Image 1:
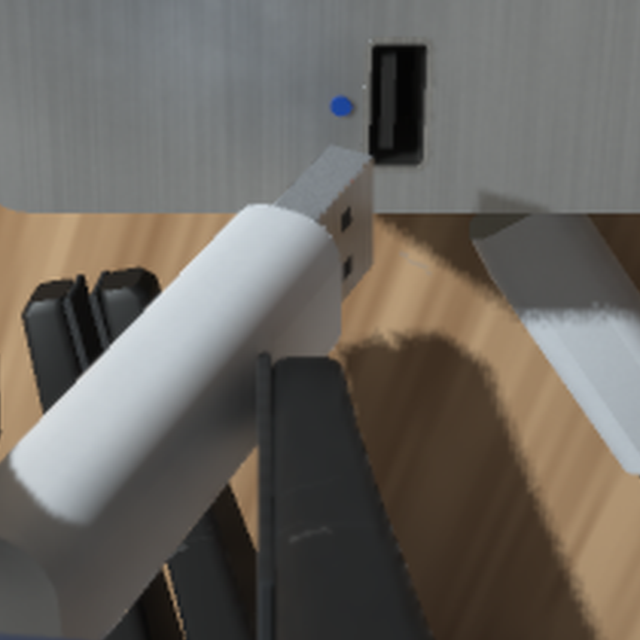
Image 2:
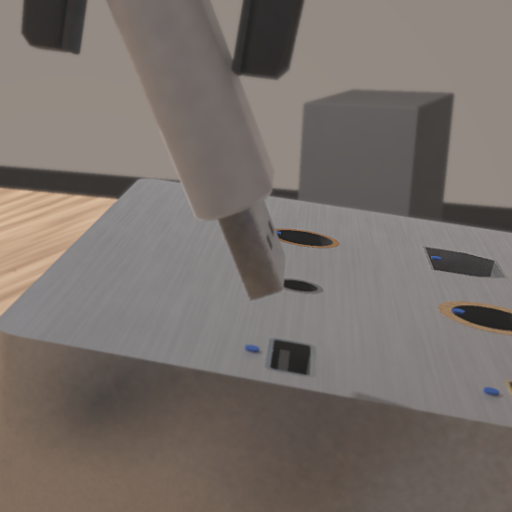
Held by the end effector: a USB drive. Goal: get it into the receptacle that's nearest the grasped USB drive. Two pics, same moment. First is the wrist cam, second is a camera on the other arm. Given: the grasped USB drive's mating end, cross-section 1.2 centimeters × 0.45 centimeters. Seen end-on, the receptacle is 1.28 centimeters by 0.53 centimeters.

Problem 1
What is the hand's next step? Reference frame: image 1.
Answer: Swing the USB drive's back end 30 degrees right and 3 degrees towards the camera, pivoting on its leading end. Shift the USB drive 5.6 mm right and 3.9 mm towards the camera. Then guide it straight in.

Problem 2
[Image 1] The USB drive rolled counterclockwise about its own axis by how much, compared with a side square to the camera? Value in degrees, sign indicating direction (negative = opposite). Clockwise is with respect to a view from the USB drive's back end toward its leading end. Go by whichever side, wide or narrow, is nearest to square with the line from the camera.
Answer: 33
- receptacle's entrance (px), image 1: (397, 105)
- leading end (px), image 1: (352, 204)
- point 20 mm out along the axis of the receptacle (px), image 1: (416, 198)
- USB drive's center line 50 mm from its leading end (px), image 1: (29, 578)
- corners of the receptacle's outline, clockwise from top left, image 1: (371, 43), (427, 43), (422, 165), (368, 165)
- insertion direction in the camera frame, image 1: [0.00, -0.37, 0.93]
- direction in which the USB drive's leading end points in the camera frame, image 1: [0.48, -0.45, 0.75]
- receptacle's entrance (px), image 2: (291, 357)
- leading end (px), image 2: (268, 278)
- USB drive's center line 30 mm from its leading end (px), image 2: (184, 64)
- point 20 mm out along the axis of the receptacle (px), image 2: (318, 216)
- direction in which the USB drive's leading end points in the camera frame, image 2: [0.40, 0.86, 0.32]
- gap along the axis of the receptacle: 11.7 mm
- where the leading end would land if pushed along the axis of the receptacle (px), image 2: (253, 361)
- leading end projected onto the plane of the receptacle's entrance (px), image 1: (345, 150)
